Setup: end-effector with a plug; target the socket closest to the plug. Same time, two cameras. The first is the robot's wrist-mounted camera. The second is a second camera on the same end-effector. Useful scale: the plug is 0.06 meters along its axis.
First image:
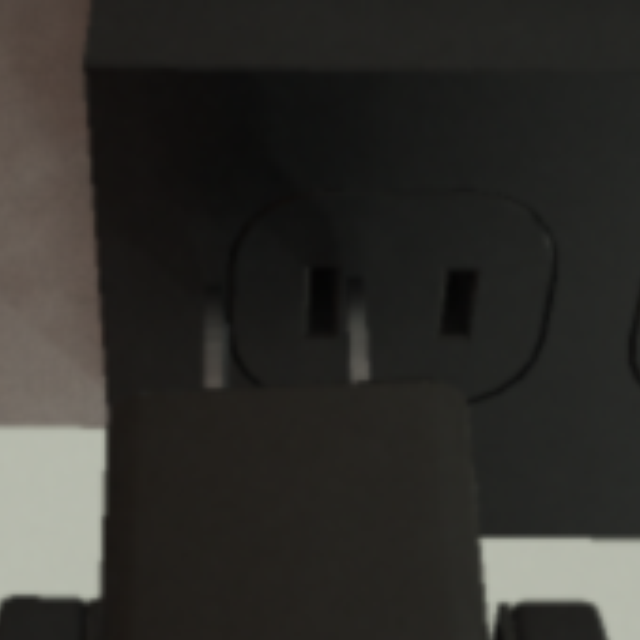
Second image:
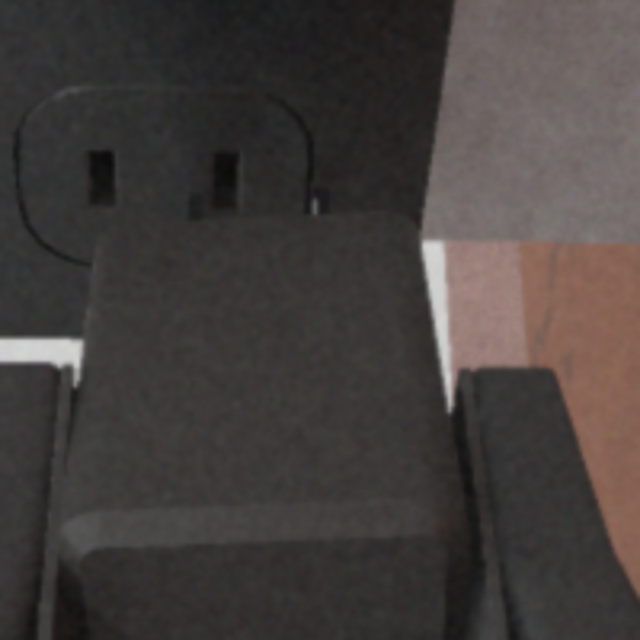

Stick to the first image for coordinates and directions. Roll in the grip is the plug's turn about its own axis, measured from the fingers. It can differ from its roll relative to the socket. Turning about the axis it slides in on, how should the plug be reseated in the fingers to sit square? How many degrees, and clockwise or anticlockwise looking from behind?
4.4 degrees clockwise
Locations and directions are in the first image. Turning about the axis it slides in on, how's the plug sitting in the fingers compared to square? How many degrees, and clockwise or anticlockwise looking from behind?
4.4 degrees anticlockwise
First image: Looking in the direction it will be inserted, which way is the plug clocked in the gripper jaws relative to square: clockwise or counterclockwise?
Counterclockwise
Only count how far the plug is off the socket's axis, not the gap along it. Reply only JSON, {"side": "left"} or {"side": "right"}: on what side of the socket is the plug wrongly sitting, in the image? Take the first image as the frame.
{"side": "left"}
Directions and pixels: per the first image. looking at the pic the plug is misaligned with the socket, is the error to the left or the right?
to the left
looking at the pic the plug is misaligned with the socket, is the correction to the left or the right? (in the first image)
to the right
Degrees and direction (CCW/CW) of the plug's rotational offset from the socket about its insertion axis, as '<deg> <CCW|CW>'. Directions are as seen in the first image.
4.5 CCW
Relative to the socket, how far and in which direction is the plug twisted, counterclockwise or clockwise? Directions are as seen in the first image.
It's twisted 4.5° counterclockwise.
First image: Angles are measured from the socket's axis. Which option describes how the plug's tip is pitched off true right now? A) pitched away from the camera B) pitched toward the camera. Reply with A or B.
B
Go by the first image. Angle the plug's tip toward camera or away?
away
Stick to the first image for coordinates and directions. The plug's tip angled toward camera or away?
toward
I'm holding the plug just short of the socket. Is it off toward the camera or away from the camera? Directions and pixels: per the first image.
It's off toward the camera.
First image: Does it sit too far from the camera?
No.
